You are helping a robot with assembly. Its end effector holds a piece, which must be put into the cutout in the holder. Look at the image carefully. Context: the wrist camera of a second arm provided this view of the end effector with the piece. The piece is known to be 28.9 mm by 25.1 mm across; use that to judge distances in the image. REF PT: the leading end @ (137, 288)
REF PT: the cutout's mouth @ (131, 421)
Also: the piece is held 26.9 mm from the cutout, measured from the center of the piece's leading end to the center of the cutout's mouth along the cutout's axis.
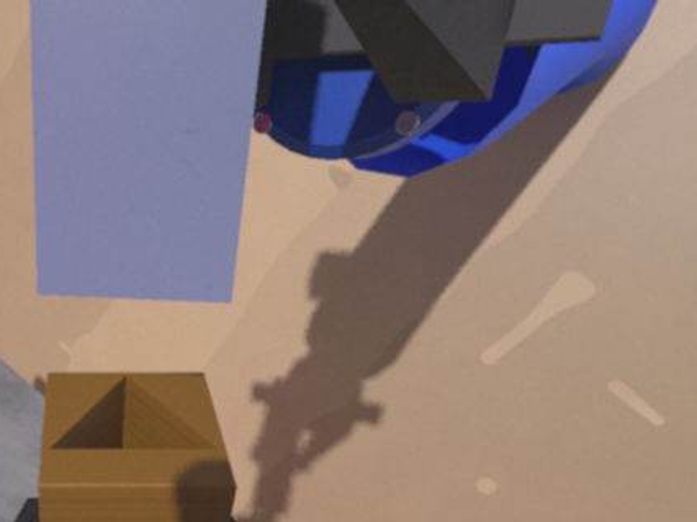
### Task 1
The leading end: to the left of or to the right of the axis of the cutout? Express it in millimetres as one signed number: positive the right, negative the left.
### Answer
-0.2
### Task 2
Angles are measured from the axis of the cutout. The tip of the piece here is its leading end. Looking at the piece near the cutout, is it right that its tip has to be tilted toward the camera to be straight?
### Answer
No
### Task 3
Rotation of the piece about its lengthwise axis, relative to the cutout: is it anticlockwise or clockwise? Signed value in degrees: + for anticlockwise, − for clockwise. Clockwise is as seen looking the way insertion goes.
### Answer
-10.1
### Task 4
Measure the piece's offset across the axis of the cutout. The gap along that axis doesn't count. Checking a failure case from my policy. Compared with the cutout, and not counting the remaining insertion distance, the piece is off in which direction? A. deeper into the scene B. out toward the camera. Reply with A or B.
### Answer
B
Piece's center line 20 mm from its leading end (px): (144, 146)
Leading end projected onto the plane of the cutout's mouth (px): (129, 428)
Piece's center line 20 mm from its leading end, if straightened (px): (145, 149)
